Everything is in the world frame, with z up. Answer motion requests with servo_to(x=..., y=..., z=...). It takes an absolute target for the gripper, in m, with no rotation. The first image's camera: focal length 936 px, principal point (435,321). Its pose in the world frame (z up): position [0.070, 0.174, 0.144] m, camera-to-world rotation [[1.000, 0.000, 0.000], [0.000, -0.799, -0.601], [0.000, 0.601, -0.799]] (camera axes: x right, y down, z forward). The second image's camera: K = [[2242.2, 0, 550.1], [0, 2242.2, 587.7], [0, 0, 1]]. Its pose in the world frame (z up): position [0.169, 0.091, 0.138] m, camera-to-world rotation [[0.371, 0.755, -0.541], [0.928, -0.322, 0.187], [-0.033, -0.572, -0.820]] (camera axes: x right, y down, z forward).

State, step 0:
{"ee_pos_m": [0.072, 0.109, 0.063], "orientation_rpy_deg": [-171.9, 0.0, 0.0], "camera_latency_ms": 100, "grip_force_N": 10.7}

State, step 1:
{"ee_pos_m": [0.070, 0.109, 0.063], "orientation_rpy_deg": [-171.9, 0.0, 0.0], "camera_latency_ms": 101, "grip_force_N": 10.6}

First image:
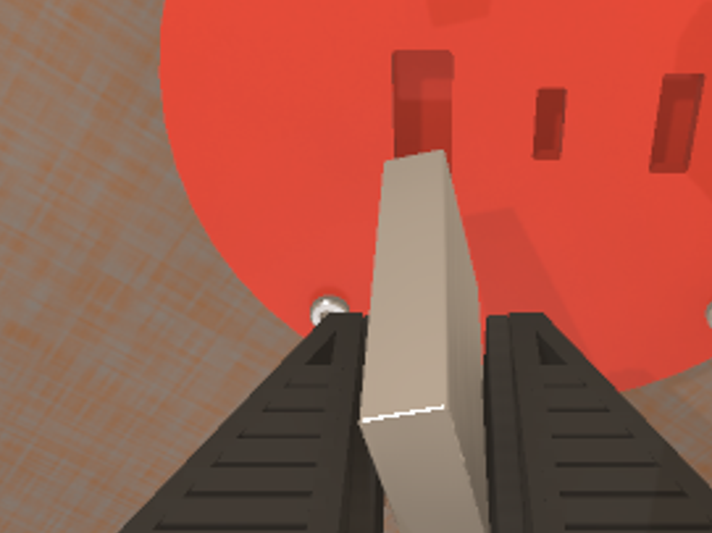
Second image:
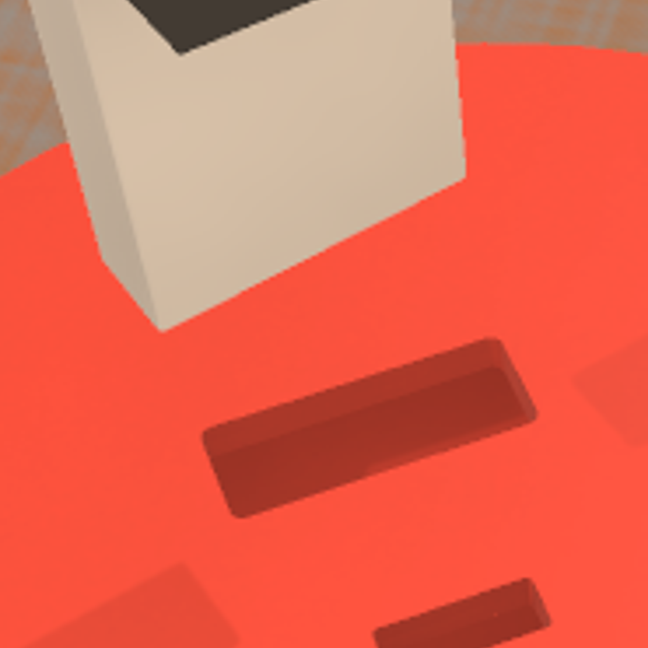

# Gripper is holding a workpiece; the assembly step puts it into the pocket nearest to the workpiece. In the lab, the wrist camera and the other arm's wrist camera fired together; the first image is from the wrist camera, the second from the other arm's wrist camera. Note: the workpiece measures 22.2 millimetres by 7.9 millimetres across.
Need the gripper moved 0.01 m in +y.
servo_to(x=0.070, y=0.119, z=0.063)

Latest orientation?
[-171.9, 0.0, 0.0]

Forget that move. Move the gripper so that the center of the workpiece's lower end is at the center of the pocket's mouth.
servo_to(x=0.068, y=0.113, z=0.039)
